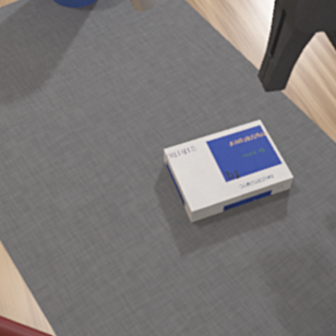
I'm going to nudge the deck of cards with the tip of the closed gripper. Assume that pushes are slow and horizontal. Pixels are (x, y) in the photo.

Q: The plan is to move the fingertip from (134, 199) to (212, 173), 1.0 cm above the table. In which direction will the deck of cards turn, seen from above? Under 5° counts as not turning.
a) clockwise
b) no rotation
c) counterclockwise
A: b
